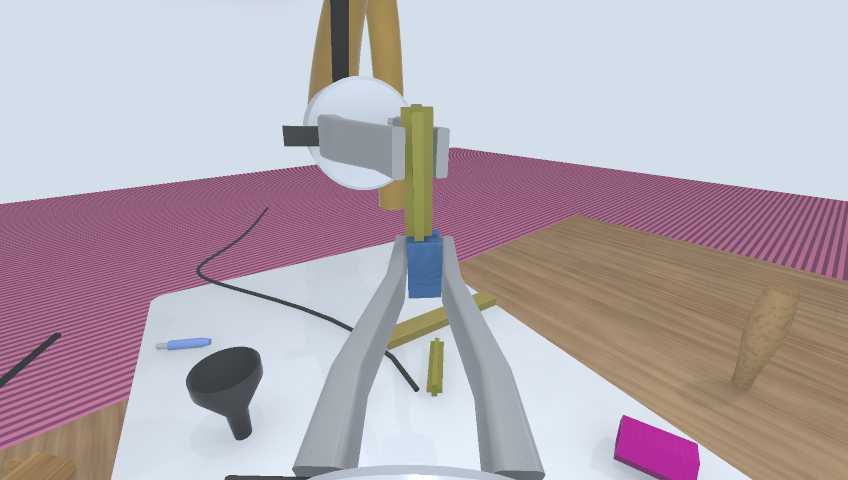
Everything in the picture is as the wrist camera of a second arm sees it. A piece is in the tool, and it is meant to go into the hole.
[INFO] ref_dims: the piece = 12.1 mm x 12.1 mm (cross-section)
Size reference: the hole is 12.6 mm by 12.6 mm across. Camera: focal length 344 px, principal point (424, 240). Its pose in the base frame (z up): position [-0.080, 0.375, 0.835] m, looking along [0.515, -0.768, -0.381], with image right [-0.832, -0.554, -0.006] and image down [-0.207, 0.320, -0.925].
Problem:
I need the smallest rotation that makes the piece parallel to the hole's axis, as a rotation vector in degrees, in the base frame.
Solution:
[7, 5, 0]
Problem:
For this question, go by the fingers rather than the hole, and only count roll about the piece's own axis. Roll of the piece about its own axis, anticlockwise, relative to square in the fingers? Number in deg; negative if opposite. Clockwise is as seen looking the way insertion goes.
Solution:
-16.4
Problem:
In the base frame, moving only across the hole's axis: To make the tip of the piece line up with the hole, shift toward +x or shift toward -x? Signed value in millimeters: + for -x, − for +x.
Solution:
2
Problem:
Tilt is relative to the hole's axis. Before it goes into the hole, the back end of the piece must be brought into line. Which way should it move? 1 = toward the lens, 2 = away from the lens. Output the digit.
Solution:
2
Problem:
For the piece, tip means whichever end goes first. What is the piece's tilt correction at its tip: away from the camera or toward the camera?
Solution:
The tip needs 9.0° toward the camera.
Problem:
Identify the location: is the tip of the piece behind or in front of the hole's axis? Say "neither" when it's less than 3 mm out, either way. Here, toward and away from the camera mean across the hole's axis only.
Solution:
neither
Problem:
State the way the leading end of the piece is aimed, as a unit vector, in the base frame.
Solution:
[0.12, -0.17, -0.98]
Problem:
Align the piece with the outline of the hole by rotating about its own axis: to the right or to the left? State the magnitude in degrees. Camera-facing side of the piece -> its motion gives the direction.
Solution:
0.5° left
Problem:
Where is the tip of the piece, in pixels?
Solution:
(418, 233)
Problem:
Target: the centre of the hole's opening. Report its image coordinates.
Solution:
(423, 236)
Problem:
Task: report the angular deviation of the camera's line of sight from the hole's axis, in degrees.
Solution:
65.4
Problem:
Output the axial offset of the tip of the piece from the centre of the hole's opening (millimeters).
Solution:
1
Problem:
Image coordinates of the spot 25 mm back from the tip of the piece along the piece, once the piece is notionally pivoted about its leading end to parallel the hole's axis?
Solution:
(417, 180)
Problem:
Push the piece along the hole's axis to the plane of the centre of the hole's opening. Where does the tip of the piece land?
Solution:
(418, 236)
